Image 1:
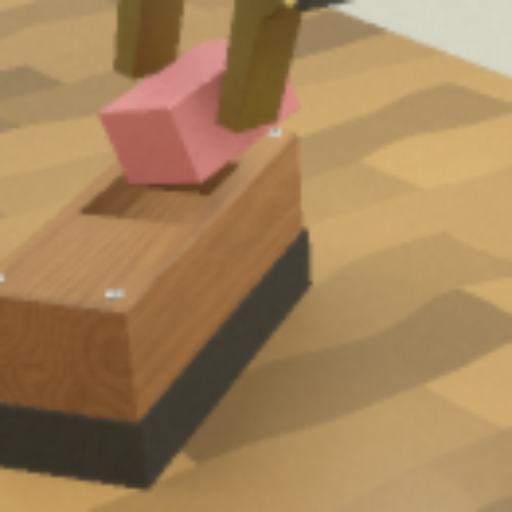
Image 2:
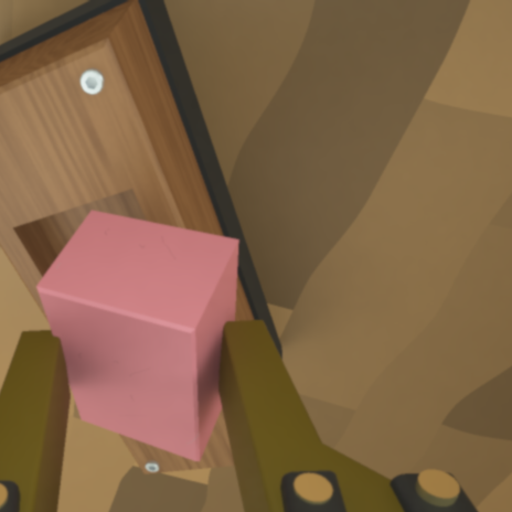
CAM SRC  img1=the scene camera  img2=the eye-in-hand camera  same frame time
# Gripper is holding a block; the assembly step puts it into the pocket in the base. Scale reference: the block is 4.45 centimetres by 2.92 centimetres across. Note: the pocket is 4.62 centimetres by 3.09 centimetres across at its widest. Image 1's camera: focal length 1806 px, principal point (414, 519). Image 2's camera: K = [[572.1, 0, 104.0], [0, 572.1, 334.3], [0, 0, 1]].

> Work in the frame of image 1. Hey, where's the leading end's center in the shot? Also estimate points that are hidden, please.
(216, 147)
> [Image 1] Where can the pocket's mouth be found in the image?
(161, 187)
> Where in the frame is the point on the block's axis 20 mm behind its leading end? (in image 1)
(188, 81)
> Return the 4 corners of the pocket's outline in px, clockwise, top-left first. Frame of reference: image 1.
(77, 213), (145, 152), (241, 162), (179, 225)
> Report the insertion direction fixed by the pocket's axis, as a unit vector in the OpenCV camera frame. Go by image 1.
[0.02, 0.84, 0.55]
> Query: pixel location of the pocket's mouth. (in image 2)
(111, 289)
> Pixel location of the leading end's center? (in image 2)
(169, 303)
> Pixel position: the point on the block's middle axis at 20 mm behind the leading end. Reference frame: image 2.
(130, 375)
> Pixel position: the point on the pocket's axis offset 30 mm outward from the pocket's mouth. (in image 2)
(83, 376)
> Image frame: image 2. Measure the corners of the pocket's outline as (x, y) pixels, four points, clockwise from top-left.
(12, 227), (132, 188), (202, 345), (95, 365)
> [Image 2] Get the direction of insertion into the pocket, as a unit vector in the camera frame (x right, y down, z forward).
[0.20, -0.66, 0.72]
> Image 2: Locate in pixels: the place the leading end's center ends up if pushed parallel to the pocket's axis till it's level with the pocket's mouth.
(176, 267)
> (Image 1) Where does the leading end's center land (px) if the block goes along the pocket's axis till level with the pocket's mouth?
(220, 191)
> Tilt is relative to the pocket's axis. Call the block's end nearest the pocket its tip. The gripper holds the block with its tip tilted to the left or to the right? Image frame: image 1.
The tip is tilted to the right.
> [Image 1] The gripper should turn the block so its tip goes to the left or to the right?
So the tip goes to the left.
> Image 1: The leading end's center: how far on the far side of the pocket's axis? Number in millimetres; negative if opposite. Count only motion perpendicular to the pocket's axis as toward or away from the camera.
-6.0
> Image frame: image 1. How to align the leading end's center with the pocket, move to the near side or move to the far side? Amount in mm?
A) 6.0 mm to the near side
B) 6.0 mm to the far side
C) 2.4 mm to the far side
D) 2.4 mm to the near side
B
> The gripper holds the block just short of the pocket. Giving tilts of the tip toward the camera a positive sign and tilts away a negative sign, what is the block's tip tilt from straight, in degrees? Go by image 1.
+4°
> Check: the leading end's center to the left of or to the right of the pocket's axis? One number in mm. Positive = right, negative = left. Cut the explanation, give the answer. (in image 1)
16.4
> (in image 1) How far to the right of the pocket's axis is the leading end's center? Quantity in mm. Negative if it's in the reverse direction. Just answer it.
16.4
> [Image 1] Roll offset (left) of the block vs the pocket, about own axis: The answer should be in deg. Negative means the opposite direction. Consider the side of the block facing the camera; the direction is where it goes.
20
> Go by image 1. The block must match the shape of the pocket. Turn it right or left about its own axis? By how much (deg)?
Right, 20°
